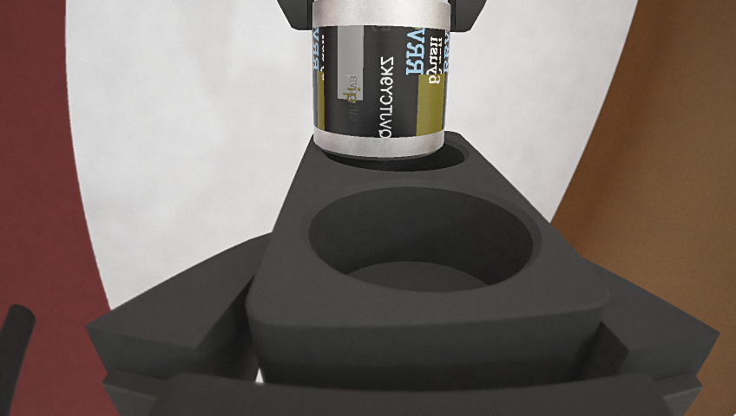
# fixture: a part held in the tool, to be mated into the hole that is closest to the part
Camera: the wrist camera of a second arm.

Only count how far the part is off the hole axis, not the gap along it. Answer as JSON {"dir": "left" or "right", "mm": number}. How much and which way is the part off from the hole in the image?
{"dir": "left", "mm": 7.5}
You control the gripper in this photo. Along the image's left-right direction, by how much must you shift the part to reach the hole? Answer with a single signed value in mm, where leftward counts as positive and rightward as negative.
-7.5 mm
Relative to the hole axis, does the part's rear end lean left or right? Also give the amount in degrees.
Right, 0.3°
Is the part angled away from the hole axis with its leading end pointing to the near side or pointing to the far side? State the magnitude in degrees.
Far side, 0.1°
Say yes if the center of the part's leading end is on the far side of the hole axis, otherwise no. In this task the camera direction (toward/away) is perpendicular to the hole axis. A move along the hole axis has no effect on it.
Yes
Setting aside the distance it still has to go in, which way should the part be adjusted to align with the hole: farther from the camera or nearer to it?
Nearer
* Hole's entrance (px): [395, 147]
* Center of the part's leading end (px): [378, 142]
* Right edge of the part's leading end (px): [438, 144]
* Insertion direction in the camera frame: [-0.01, 0.92, 0.39]
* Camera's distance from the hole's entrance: 17.2 cm
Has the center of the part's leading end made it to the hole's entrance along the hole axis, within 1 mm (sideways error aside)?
Yes
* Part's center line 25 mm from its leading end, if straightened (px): [379, 87]
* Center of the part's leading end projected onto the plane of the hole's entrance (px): [378, 143]
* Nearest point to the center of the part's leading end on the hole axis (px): [395, 147]
